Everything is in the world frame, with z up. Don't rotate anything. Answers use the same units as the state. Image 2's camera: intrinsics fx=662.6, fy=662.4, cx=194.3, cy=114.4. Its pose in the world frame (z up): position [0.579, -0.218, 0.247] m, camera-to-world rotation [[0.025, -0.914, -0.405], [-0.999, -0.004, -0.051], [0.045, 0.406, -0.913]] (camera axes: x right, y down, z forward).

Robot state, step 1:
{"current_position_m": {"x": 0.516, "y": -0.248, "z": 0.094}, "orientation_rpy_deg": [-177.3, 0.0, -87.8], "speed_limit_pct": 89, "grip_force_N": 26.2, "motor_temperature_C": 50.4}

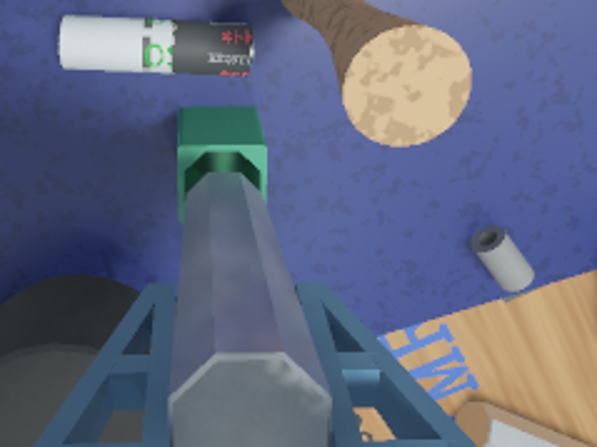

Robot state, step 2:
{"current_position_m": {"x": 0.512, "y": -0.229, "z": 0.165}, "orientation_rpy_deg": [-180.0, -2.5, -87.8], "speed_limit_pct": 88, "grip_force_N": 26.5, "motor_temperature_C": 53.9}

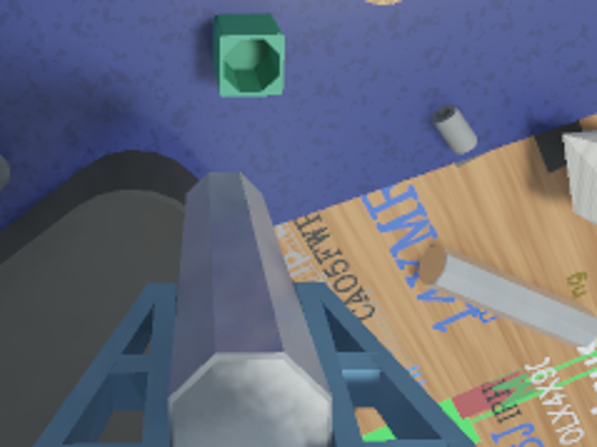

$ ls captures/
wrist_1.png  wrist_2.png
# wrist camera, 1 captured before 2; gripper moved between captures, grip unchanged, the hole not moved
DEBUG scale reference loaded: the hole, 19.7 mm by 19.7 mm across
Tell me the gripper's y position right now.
-0.229
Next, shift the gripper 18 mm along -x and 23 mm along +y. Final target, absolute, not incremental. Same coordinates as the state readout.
{"x": 0.494, "y": -0.206, "z": 0.165}
